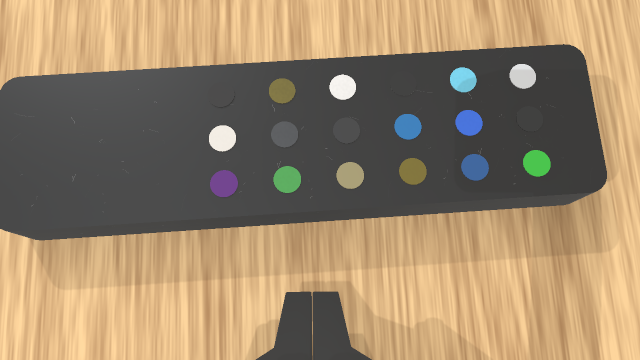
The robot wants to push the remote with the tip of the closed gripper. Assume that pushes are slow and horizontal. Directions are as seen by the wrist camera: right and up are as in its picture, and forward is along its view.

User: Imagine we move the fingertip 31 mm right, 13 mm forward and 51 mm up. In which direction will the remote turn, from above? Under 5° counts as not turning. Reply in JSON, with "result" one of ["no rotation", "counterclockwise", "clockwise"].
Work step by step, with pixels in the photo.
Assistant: The push goes from [312, 319] to [425, 124].
In the photo, it goes mostly up.
The center of mass is at [300, 143].
The push's line passes right of the center of mass.
Pushing up, right of the center of mass, turns it counterclockwise.
Answer: {"result": "counterclockwise"}
